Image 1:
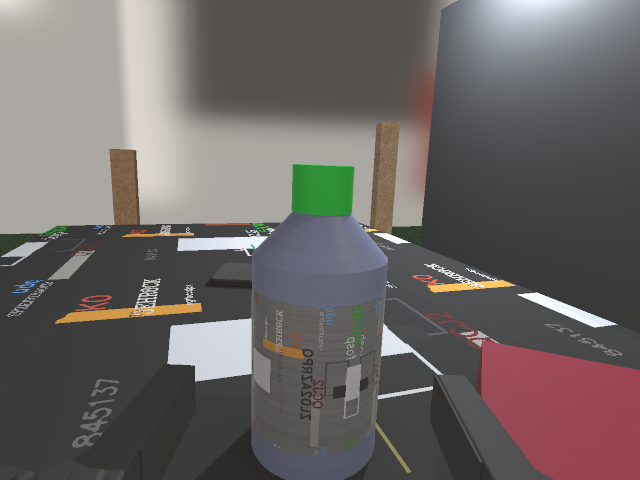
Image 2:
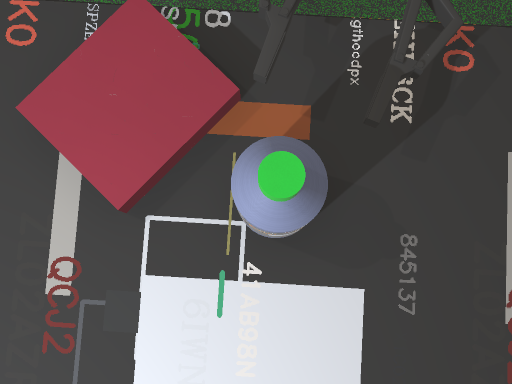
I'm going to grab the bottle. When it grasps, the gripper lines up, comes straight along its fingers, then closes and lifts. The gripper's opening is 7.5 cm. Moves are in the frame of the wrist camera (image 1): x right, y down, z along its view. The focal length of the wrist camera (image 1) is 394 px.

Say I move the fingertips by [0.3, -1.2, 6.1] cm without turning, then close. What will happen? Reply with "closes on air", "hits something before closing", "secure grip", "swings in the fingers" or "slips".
secure grip

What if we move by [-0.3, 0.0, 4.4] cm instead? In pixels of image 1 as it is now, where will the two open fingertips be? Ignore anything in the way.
[221, 350] and [396, 356]

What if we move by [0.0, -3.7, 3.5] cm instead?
[222, 265] and [407, 273]
